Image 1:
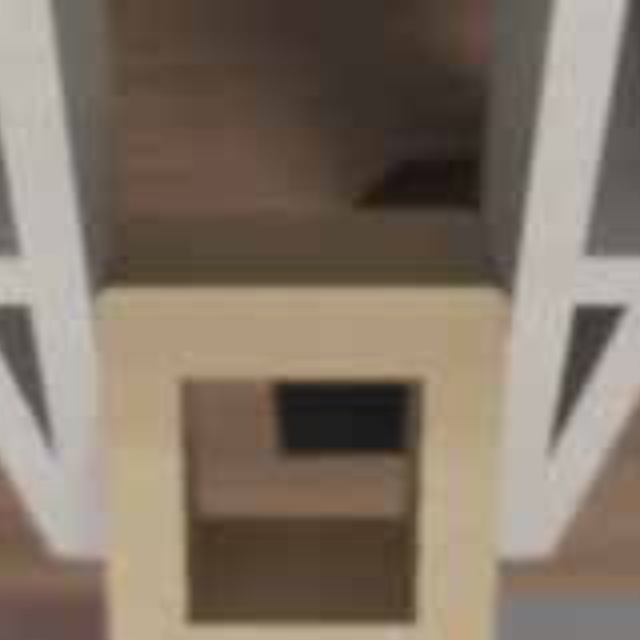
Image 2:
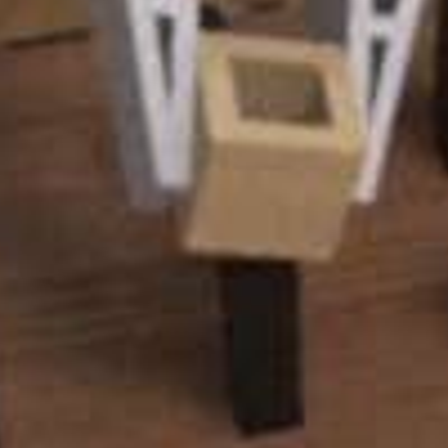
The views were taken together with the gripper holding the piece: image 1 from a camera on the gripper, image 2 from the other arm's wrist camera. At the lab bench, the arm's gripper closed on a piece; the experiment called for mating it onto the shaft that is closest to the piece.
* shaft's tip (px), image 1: (347, 372)
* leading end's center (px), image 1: (301, 406)
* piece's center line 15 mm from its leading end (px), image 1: (301, 488)
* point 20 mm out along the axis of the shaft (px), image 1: (249, 484)
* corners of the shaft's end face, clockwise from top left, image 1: (263, 287), (421, 281), (430, 454), (278, 457)
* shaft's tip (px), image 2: (256, 245)
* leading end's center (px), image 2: (248, 202)
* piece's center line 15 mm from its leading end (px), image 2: (275, 110)
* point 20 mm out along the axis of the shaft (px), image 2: (249, 130)
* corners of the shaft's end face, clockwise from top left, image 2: (213, 226), (282, 214), (298, 265), (228, 278)
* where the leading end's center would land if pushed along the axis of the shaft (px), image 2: (250, 244)
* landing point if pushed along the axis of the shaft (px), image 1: (337, 366)

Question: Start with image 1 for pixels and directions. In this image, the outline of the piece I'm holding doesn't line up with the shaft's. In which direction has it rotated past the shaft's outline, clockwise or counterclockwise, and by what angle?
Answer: Clockwise, 5°.

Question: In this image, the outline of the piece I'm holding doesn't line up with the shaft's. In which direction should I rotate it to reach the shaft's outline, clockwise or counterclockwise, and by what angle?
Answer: Counterclockwise, 5°.

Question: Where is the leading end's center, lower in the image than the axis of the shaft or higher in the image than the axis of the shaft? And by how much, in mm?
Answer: higher, 0.3 mm

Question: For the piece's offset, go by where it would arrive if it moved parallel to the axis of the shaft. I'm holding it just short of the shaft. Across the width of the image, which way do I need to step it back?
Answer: To the right.

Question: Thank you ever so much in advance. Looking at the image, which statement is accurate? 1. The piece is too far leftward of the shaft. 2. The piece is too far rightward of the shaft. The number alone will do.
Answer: 1

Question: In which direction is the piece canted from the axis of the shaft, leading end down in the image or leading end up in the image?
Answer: down
